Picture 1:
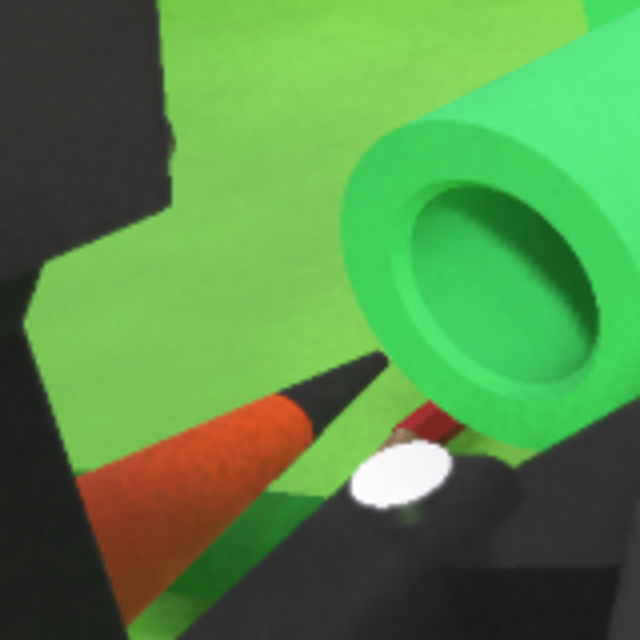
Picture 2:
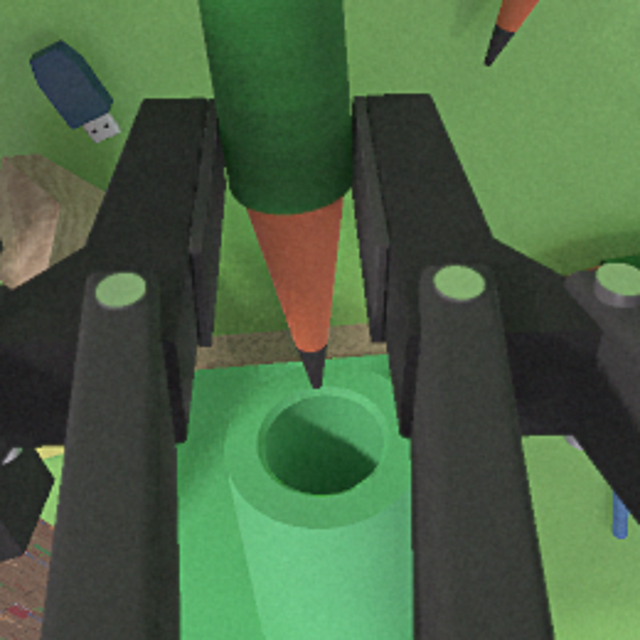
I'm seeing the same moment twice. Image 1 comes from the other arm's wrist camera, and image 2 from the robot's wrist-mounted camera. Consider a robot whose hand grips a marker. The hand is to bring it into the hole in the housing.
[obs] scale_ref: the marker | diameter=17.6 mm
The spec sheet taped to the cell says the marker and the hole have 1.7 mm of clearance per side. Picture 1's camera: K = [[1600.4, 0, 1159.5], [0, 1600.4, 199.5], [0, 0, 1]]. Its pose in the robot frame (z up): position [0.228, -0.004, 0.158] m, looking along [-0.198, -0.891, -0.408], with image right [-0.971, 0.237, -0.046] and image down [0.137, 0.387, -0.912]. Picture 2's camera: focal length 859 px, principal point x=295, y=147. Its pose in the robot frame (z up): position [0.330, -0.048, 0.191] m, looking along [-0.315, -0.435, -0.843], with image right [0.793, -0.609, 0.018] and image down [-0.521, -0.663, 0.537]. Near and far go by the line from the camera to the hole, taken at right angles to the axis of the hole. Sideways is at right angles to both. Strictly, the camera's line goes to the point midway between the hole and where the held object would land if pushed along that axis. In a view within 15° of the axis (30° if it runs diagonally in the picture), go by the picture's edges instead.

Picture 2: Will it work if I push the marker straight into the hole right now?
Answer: Yes. It's lined up and straight, so slide it straight in.
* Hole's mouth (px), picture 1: x=494, y=293
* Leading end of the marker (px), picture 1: x=380, y=359
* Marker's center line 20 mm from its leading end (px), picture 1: x=186, y=489
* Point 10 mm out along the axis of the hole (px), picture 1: x=418, y=344
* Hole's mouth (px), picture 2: x=323, y=437
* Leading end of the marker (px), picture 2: x=316, y=385
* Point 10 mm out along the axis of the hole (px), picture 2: x=318, y=398
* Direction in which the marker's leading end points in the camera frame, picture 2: [0.10, 0.84, 0.53]
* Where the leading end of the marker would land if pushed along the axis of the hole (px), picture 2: x=323, y=441
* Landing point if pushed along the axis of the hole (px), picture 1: x=492, y=285
